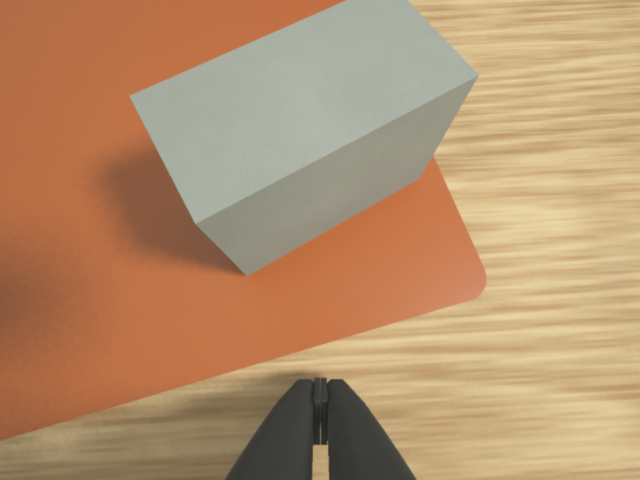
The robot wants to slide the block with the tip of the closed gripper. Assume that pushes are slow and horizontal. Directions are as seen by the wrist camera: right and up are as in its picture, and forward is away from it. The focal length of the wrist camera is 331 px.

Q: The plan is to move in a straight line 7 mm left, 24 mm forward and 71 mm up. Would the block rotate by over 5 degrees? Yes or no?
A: Yes

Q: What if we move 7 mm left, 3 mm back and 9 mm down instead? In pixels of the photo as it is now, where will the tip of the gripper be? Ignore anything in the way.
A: [299, 428]

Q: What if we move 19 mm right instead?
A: [375, 397]

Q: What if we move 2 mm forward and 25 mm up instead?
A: [320, 323]

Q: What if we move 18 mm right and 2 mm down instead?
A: [371, 402]

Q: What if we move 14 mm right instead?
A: [360, 397]
